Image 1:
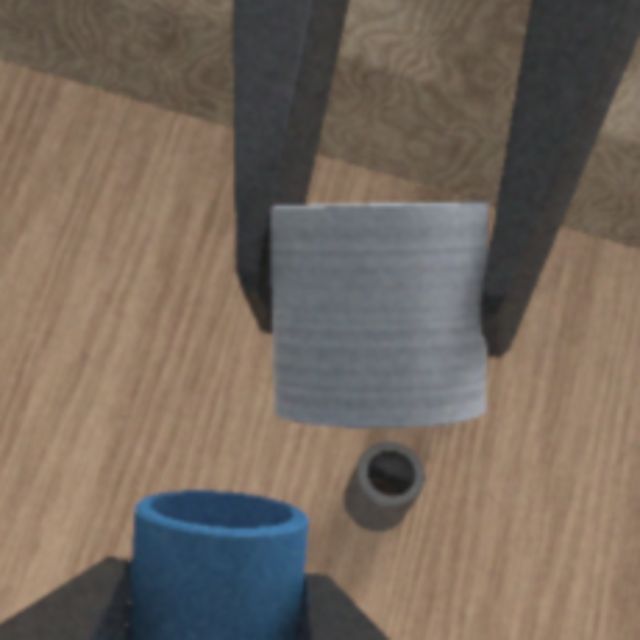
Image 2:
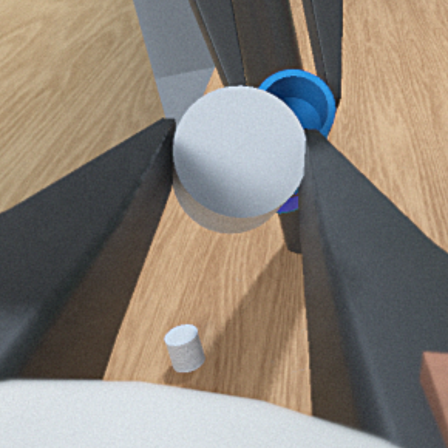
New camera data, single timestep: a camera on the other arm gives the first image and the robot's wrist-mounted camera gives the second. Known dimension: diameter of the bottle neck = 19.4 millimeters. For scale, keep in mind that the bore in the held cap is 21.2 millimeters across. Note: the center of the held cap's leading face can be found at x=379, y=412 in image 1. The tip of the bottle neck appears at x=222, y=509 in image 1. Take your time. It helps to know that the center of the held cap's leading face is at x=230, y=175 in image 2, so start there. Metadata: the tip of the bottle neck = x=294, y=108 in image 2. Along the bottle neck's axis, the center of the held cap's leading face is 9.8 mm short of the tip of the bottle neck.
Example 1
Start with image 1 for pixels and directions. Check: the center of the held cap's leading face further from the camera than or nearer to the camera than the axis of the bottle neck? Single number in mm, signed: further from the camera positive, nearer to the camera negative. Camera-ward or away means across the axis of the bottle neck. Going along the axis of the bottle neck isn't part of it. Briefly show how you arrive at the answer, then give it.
Image 1: leading end at x=379, y=412, bottle neck at x=222, y=509
Image 2: leading end at x=230, y=175, bottle neck at x=294, y=108
Let g be the gap along the axis, d the offset away from image 1's camera, and s the offset to the right in image 1
s ≈ 16.9 mm
In image 1 it looks 13.0 mm out along the axis: 0.97 g + 0.24 d - 0.01 s = 13.0
In image 2 it looks -16.9 mm out along the axis: 0.28 g - 0.9 d - 0.34 s = -16.9
Solving: g = 9.8 mm, d = 15.4 mm
Final answer: +15.4
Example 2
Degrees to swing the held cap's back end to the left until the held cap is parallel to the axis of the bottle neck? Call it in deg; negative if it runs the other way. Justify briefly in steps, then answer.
Leading end at x=379, y=412
20 mm back along its center line: x=378, y=242
If it were straight, that would be at x=395, y=242
The difference has a component of 16.5 px to the left
At about 8.63 px/mm, that's 16.5 / 8.63 = 1.9 mm
Its back end leans asin(1.9 / 20) = 5° that way, so its leading end points to the right
Final answer: -5
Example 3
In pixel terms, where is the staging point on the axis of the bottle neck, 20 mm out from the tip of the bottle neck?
x=235, y=329
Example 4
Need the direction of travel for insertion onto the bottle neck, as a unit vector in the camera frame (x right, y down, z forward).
[-0.07, 0.97, 0.21]
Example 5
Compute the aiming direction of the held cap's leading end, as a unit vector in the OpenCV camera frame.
[0.02, 0.98, 0.19]
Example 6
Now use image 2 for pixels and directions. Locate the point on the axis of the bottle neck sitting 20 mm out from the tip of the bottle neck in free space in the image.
x=300, y=81
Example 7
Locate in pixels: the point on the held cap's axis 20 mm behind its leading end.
x=238, y=155
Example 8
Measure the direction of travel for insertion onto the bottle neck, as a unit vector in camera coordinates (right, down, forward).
[-0.01, 0.28, 0.96]
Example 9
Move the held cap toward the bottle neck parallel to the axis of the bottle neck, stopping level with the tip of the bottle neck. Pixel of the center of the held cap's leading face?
x=230, y=183
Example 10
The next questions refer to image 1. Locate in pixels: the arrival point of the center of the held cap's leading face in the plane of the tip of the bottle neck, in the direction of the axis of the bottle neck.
x=371, y=491
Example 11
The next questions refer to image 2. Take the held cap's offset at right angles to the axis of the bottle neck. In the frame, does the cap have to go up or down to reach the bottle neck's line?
It has to go up in the frame.
